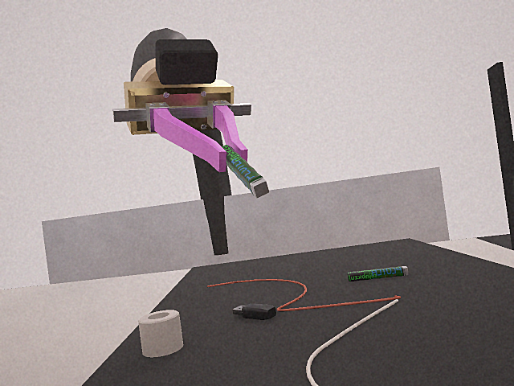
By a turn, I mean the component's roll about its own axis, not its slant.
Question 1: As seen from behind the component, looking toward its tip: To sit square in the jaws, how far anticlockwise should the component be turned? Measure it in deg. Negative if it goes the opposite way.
+20
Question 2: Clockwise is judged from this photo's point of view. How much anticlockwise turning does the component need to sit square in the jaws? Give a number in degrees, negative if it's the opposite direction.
-20
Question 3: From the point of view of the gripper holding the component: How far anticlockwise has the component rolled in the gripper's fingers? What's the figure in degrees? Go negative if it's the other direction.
-20
